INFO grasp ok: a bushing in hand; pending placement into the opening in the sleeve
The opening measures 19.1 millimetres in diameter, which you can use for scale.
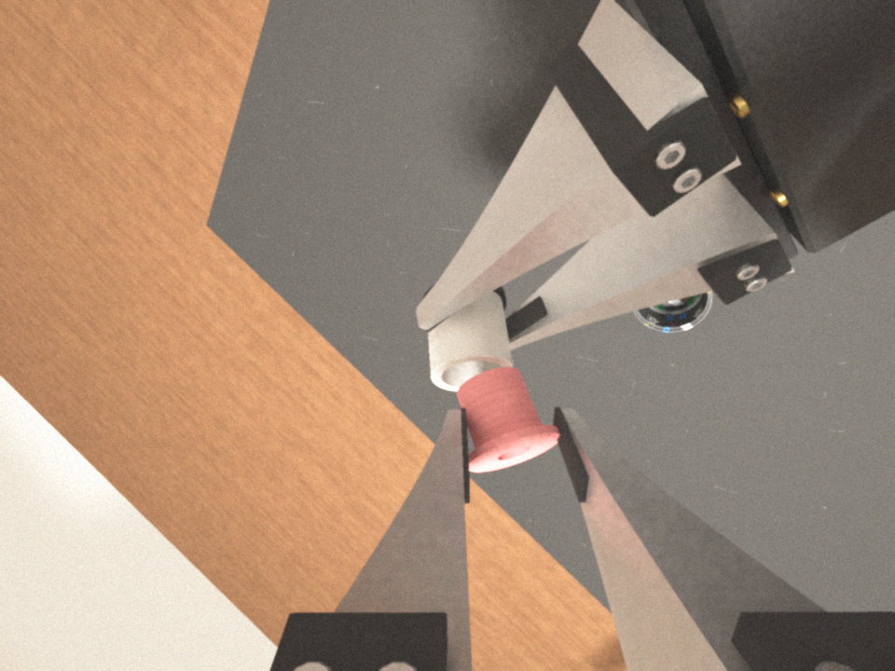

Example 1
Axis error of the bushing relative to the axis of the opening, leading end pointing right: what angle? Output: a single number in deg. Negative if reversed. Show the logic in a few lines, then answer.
Leading end at [488, 384]
20 mm back along its center line: [514, 453]
If it were straight, that would be at [498, 456]
The difference has a component of 16.1 px right
At about 3.94 px/mm, that's 16.1 / 3.94 = 4.1 mm
Its rear end leans asin(4.1 / 20) = 12° that way, so its leading end points left
Answer: -12

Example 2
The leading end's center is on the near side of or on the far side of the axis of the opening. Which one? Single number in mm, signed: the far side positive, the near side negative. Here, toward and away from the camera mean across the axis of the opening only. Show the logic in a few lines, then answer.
Leading end at [488, 384], opening at [472, 375]
Gap along the axis ≈ 7.0 mm
Pushed straight in, it lands at [485, 361]
Its miss has a component of 11.8 px to the near side
Scale that way ≈ 1.46 px/mm
Offset = 11.8 / 1.46 = 8.1 mm
Answer: -8.1
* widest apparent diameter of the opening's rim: 63 px
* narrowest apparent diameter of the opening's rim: 26 px
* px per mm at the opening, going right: 3.3
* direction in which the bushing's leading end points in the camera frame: [-0.28, -0.82, 0.49]
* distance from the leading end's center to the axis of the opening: 9.2 mm
